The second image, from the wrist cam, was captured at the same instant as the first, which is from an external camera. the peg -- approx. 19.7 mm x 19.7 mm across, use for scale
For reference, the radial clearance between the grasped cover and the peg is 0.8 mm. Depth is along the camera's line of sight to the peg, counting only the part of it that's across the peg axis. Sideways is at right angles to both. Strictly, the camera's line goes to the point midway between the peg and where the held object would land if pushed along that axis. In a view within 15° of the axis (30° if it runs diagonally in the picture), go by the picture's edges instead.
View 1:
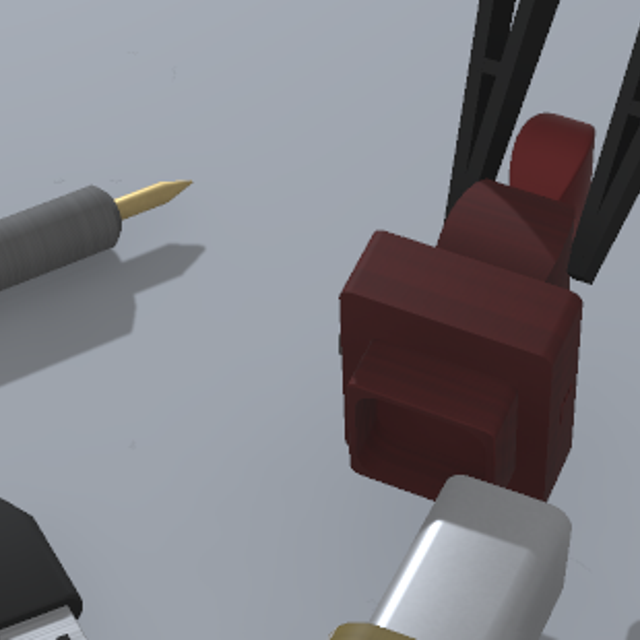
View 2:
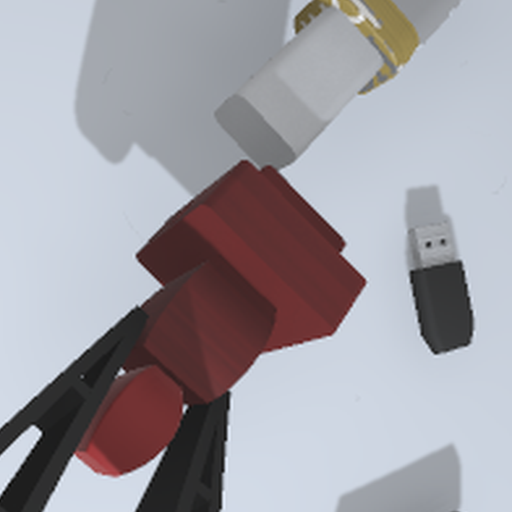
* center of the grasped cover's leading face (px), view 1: x=419, y=453
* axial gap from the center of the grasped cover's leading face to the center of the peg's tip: 9.4 mm
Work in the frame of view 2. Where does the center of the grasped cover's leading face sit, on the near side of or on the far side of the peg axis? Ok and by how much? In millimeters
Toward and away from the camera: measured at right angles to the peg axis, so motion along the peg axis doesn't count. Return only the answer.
far side, 1.5 mm
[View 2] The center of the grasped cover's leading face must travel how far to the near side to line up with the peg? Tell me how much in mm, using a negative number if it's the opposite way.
1.5
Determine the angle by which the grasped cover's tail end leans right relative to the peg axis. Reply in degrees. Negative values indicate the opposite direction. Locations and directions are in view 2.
1
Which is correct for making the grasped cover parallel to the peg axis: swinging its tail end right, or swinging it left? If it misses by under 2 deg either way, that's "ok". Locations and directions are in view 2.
ok
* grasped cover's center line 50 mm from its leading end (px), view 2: x=143, y=394
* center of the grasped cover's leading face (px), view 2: x=282, y=219
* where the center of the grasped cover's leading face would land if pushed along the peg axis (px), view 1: x=396, y=494
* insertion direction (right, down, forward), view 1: [-0.42, 0.56, -0.72]
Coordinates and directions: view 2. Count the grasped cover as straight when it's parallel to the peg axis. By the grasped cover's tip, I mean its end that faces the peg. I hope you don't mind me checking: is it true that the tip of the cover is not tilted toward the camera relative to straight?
Yes
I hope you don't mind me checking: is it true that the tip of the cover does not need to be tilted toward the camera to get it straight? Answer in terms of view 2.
No
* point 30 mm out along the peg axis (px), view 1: x=571, y=407
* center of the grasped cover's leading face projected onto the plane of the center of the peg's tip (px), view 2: x=307, y=190
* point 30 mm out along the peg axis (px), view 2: x=163, y=230
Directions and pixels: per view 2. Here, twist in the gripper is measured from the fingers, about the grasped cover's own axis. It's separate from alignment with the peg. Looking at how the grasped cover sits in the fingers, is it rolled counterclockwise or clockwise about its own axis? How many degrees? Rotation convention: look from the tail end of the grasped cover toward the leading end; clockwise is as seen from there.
counterclockwise, 1 deg
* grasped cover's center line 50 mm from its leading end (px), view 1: x=536, y=219
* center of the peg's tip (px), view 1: x=504, y=536
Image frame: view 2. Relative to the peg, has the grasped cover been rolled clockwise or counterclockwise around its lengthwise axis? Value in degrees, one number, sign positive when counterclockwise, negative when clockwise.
1
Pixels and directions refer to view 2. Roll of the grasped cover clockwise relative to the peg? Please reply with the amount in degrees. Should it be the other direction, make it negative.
-1
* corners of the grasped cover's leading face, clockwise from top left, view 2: x=221, y=197, x=270, y=161, x=349, y=244, x=293, y=269
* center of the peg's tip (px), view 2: x=253, y=135
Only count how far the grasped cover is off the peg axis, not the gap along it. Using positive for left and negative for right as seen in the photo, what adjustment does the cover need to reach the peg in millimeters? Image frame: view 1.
-16.9 mm
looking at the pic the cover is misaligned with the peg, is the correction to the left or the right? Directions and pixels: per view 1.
to the right
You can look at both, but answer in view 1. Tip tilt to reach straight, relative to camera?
11° toward the camera.
